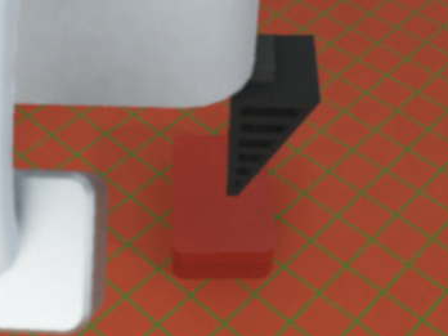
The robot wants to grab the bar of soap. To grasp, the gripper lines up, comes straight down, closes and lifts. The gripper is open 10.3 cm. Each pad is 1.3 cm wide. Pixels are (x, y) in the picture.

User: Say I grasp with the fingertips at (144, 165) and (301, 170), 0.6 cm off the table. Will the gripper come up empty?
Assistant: No
